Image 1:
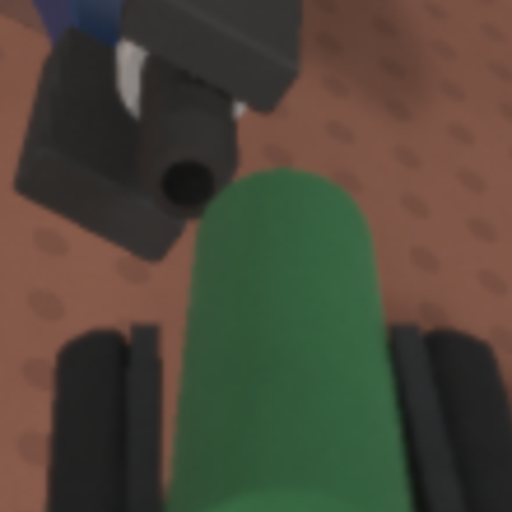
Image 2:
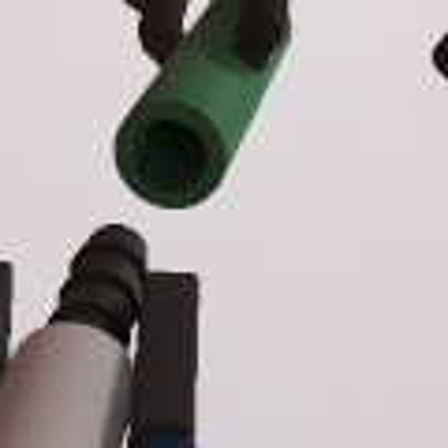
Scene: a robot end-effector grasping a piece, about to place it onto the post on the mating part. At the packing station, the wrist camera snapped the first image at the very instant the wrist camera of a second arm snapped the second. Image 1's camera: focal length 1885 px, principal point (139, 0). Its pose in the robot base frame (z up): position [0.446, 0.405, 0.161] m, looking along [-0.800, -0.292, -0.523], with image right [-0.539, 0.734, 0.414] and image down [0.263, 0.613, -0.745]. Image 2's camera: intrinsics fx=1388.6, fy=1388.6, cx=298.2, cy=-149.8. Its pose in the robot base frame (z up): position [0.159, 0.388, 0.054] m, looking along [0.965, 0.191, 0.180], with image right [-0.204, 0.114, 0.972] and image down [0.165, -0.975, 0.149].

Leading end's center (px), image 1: (283, 251)
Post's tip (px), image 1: (188, 183)
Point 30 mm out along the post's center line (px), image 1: (191, 388)
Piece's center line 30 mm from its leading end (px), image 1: (286, 432)
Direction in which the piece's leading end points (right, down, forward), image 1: [0.07, -0.24, 0.97]
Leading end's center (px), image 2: (169, 155)
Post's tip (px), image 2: (117, 250)
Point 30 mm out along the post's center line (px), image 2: (162, 120)
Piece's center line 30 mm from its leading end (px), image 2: (221, 70)
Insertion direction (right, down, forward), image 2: [-0.08, 0.31, -0.95]
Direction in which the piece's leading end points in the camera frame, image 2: [-0.15, 0.19, -0.97]
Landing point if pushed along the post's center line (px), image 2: (153, 206)
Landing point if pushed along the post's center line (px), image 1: (276, 186)
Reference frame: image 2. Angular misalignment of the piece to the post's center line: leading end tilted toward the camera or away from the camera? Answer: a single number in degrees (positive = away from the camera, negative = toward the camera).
-5
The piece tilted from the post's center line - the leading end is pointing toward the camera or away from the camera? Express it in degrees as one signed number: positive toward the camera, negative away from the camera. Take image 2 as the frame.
5
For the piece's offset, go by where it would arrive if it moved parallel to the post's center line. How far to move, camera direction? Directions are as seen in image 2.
7.0 mm away from the camera.
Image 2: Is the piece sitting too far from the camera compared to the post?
No
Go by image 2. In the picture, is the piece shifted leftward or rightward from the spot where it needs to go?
It's shifted rightward.
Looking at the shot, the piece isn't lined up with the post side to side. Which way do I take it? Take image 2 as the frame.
Left
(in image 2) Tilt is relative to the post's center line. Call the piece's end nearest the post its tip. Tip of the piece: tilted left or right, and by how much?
Left by 6°
